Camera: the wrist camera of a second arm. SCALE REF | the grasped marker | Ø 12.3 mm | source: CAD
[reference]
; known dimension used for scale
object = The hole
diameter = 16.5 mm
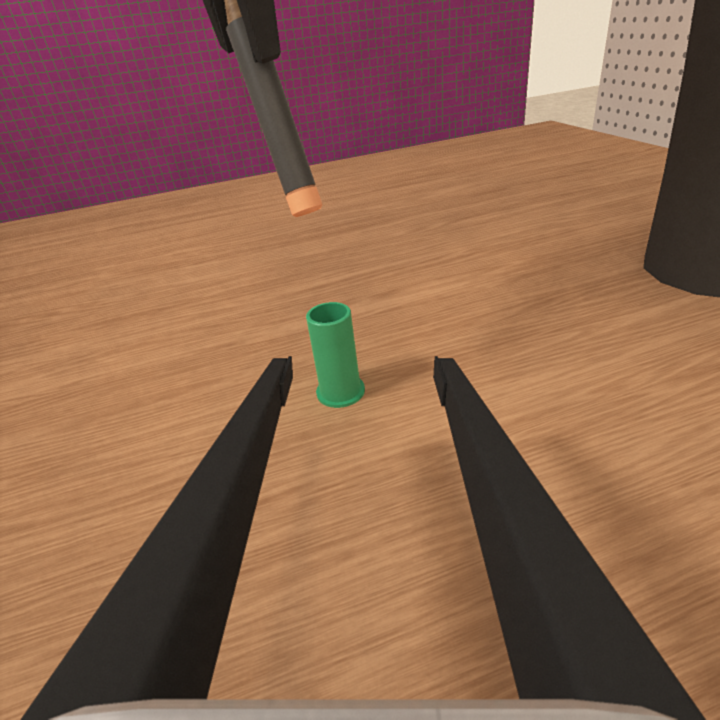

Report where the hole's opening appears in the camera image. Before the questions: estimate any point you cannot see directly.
(328, 312)
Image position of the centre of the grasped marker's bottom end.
(308, 212)
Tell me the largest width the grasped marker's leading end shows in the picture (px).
27
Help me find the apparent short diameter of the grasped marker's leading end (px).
2
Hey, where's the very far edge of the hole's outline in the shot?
(326, 303)
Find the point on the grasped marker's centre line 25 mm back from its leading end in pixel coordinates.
(285, 146)
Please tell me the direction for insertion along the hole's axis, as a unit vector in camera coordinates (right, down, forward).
[0.10, 0.81, 0.57]
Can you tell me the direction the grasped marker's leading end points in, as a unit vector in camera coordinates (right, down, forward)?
[0.32, 0.92, 0.22]
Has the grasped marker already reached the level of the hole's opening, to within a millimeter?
No
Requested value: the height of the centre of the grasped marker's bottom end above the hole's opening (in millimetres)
45.3
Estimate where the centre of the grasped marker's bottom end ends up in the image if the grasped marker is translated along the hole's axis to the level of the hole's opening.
(325, 314)
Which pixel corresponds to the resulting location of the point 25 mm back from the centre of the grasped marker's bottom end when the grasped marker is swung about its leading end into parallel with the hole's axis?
(297, 143)
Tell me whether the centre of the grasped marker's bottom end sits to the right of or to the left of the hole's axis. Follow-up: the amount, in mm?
1.5 mm left
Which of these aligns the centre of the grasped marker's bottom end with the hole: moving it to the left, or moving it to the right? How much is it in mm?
1.5 mm right
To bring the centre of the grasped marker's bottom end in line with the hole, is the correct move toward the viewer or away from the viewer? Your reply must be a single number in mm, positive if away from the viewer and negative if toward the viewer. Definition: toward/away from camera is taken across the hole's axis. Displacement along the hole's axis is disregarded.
0.9
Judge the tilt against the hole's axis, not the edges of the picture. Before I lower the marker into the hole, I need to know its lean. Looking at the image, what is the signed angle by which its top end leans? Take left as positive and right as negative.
10°
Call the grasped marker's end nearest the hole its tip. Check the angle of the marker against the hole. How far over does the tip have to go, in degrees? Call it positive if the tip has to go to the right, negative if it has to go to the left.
-10°
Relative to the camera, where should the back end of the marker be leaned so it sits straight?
Toward the camera
